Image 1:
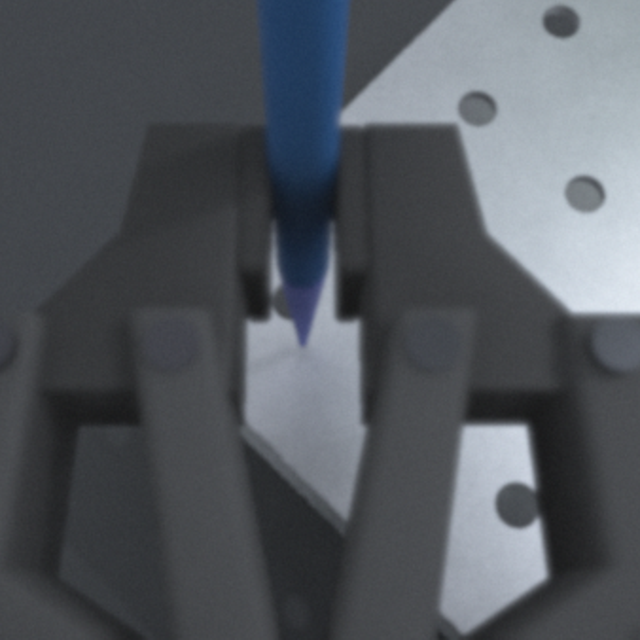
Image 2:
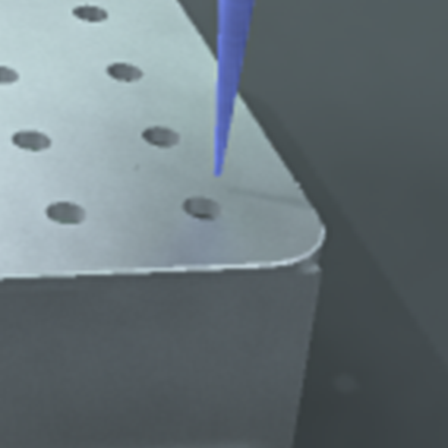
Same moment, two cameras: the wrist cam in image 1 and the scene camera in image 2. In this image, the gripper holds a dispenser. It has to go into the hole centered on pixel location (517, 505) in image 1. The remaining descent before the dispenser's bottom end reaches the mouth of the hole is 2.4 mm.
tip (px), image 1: (302, 343)
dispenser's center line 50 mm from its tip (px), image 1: (302, 230)
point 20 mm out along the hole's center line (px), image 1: (543, 493)
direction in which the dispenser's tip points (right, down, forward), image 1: [0.00, 0.39, 0.92]
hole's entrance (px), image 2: (124, 72)
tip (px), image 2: (217, 174)
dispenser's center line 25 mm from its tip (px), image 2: (232, 38)
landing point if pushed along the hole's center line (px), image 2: (215, 186)
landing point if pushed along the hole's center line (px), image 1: (303, 346)

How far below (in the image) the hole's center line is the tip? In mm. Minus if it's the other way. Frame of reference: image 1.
-23.9

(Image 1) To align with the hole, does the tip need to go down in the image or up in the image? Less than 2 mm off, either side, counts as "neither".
down

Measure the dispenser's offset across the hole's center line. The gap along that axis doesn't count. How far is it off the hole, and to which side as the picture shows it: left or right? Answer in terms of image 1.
31.6 mm to the left

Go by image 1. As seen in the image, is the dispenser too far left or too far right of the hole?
Too far left

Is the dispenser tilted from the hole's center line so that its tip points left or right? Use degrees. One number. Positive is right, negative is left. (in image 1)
-1

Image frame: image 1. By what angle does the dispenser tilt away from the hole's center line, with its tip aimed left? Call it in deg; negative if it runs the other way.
1

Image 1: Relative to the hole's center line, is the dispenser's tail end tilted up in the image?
yes

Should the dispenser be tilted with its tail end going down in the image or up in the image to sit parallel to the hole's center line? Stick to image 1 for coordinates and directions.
down
